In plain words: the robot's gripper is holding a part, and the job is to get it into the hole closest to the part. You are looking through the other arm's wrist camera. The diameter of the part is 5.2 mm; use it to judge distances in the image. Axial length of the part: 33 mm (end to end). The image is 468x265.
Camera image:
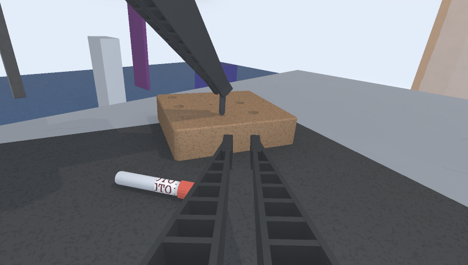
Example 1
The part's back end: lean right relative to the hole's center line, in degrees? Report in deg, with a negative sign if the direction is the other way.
0
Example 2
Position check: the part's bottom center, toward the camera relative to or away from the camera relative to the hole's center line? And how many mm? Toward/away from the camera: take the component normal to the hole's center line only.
Unclear from this view: somewhere between 9.0 mm toward and 2.0 mm away. A closer look or another angle would help.
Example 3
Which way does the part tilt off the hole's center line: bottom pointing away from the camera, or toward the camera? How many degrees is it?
Hard to tell from this view: probably between 31 degrees toward and 9 degrees away. I'd look again from closer, or from another side.
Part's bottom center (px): (221, 114)
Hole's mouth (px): (221, 115)
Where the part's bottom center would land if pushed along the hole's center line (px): (221, 115)
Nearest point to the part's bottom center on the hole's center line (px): (221, 114)
